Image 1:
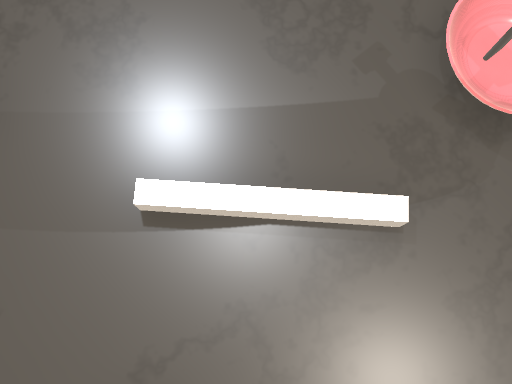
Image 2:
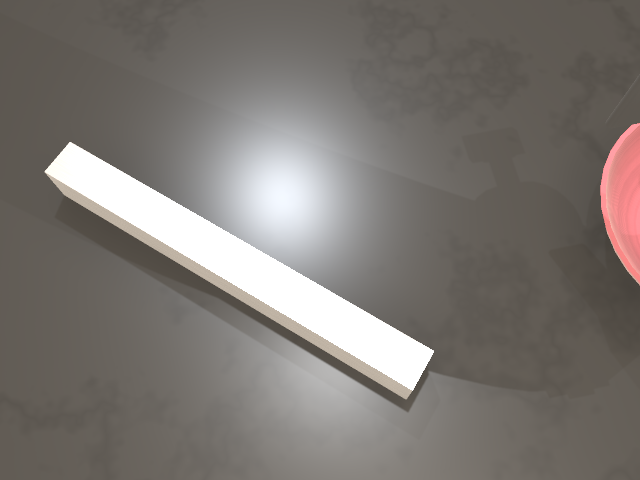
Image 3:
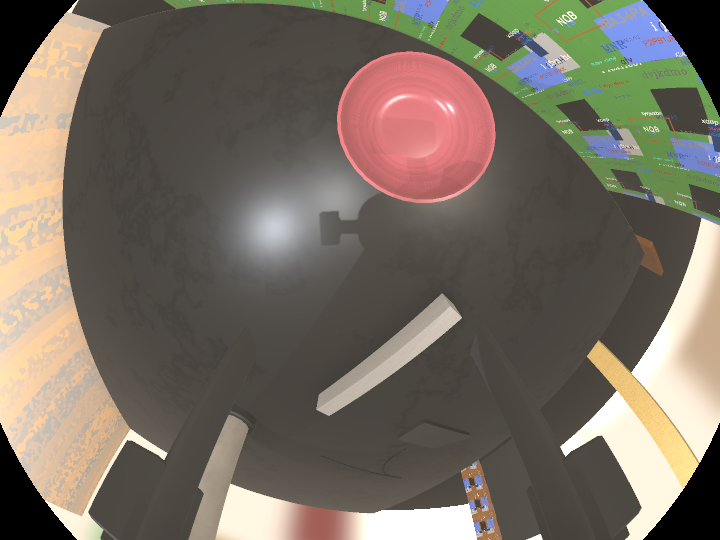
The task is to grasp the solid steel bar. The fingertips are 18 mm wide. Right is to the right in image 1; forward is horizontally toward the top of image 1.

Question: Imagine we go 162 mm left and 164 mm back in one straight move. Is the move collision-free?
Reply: Yes
